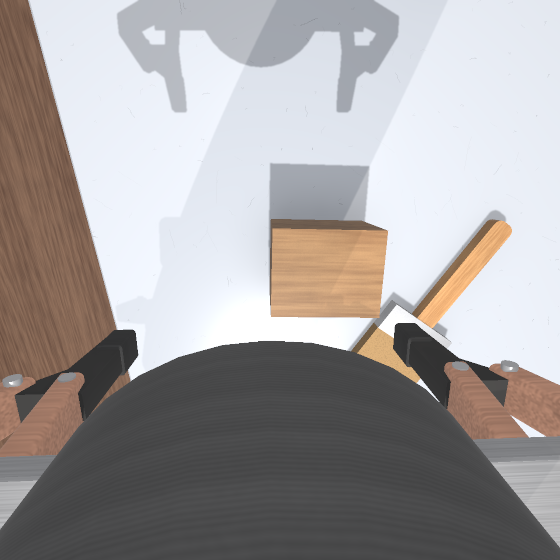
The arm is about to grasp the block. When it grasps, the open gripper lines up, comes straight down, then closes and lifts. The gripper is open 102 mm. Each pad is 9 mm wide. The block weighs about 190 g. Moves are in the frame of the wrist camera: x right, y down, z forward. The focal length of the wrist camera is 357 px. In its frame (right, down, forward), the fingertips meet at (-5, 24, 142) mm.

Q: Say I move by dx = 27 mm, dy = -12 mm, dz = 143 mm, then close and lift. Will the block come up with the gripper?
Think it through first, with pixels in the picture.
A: Open fingertips: (243, 295) and (370, 293)
Their height above the table: 31 mm
Way in: clear.
The fingers overlap it by 35 mm from their tips.
Width at the pads: 78 mm
Once gripped, the pads press on it head-on.
Weight: about 190 g
Center of mass: (320, 264), 25 mm horizontally from the middle of where it's gripped
The pads can hold that.
Answer: Yes
